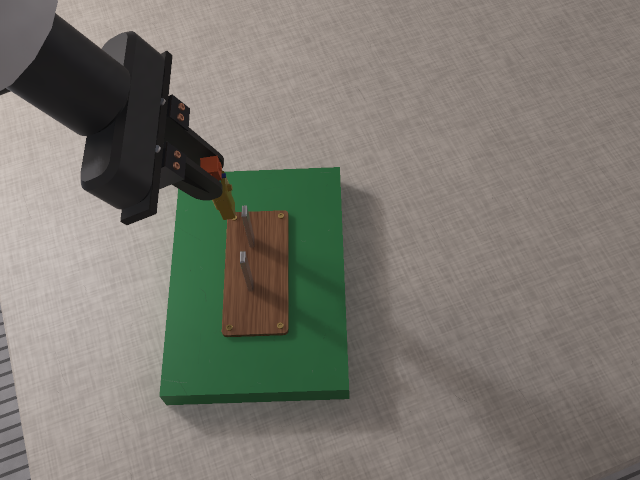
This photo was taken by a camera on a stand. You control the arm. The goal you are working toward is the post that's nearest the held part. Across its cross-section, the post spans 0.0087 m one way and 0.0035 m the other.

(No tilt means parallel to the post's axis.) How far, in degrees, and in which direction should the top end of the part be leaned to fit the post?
4° to the right
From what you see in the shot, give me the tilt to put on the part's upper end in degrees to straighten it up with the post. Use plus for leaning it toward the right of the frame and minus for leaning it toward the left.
4°
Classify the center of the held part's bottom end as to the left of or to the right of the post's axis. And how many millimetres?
Left, 10.2 mm
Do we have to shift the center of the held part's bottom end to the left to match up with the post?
No
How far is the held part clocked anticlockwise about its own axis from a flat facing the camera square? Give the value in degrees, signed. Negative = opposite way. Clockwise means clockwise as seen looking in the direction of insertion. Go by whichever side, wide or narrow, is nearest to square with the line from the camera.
-17
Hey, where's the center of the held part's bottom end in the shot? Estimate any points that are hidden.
(229, 210)
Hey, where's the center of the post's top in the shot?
(244, 210)
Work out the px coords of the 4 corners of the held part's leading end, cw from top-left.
(222, 203), (234, 201), (235, 218), (223, 220)
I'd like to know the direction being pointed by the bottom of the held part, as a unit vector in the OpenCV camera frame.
[0.10, 0.47, 0.87]
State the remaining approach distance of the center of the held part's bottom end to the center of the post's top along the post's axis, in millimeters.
0.5 mm
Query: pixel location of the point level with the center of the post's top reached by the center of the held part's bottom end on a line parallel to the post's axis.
(229, 211)
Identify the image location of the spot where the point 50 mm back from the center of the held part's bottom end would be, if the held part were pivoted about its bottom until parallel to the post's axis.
(217, 169)
